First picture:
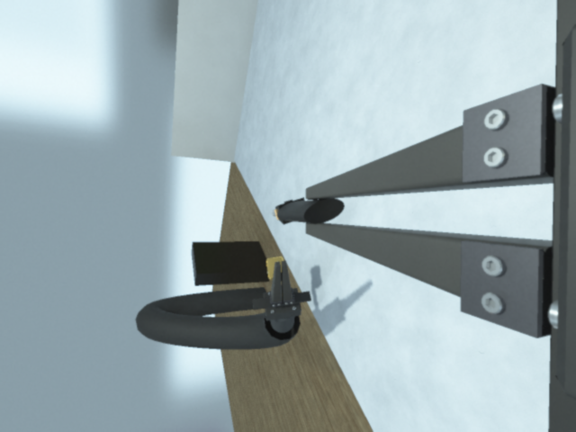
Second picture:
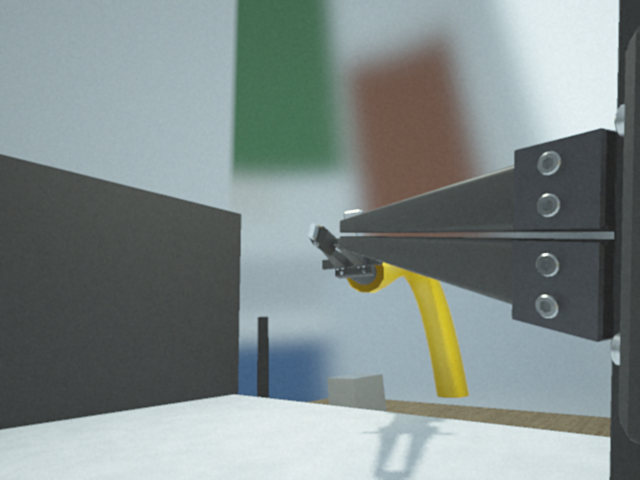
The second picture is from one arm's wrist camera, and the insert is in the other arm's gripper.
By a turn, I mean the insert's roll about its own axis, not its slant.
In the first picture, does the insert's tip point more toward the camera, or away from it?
Away
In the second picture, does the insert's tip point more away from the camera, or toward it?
Toward
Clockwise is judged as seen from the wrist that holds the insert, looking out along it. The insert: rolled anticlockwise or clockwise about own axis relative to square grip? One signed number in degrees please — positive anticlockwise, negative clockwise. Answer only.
17
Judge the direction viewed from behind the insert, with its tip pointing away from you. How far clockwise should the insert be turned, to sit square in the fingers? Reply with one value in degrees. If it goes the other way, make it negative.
17
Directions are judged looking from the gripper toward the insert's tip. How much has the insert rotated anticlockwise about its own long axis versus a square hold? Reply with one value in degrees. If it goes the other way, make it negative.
17
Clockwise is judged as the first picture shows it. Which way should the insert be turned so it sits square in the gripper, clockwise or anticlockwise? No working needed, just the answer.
Clockwise
